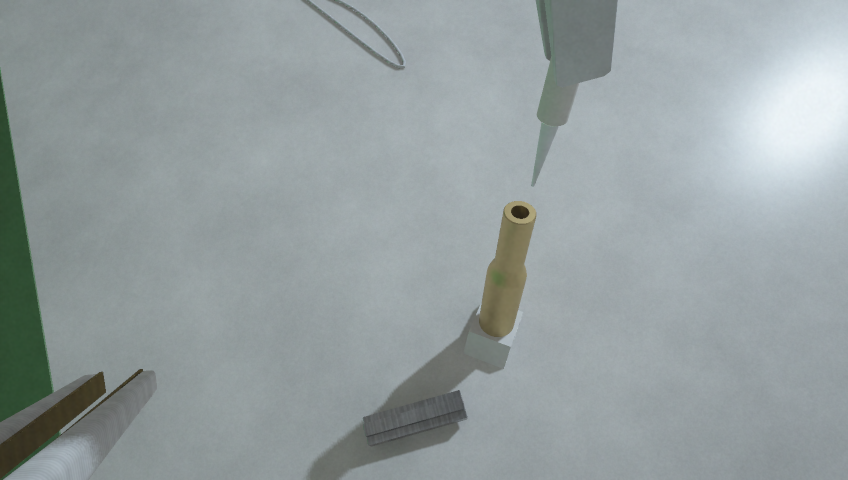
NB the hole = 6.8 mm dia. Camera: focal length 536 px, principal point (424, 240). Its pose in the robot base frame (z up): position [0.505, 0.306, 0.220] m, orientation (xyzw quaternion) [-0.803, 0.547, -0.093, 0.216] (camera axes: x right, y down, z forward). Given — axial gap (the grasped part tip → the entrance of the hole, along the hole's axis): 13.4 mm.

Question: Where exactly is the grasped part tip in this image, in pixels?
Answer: (532, 185)
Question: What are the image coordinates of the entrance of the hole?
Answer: (520, 212)
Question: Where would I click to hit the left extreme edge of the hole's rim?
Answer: (511, 210)
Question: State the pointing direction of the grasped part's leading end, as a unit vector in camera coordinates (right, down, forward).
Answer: [-0.05, 0.64, 0.77]
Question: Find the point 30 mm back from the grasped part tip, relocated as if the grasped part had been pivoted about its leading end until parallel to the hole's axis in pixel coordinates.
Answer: (548, 115)
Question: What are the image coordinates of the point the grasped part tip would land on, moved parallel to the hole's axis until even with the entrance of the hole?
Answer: (526, 211)
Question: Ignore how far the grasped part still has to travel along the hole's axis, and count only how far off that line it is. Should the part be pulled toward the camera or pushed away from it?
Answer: pulled
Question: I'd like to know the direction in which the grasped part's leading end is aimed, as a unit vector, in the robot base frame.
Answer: [-0.26, 0.04, -0.97]
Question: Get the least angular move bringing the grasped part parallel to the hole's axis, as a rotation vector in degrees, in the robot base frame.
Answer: [-2, -1, 0]
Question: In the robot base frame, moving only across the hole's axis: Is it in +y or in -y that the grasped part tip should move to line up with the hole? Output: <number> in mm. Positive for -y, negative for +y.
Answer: -2
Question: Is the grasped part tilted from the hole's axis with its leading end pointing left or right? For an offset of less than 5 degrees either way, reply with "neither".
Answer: neither
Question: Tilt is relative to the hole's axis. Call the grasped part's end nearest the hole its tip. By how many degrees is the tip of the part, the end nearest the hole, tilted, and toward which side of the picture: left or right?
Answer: 2° to the left
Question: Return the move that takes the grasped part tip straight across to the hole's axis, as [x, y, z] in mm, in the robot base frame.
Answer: [-1.2, 2.2, 0.3]
